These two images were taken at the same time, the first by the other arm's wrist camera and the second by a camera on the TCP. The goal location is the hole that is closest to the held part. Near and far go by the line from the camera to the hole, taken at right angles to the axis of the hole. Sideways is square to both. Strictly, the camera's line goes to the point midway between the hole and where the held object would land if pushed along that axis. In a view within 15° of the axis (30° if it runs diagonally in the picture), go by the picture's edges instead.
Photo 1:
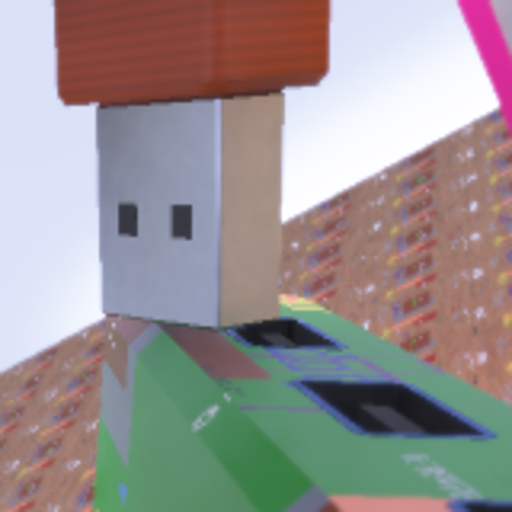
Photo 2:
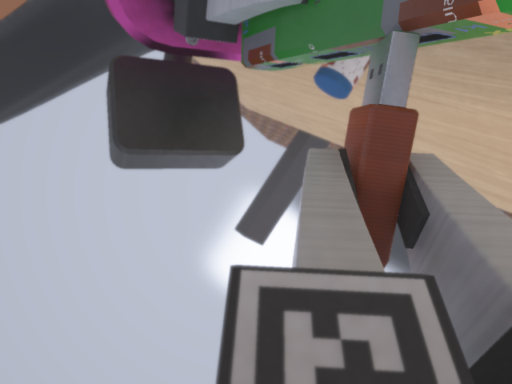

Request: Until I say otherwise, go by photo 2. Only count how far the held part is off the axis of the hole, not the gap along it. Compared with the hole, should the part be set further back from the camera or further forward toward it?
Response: Further back

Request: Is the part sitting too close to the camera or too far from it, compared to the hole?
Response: Too close

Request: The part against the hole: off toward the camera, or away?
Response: toward the camera

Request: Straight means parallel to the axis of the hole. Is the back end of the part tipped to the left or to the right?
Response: left

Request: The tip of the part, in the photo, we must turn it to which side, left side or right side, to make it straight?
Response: left

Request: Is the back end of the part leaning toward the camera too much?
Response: Yes

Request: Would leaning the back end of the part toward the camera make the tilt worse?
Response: Yes

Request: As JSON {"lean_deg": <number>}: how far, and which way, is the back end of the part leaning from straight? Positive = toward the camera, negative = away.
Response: {"lean_deg": 4}

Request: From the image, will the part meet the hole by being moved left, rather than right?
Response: No
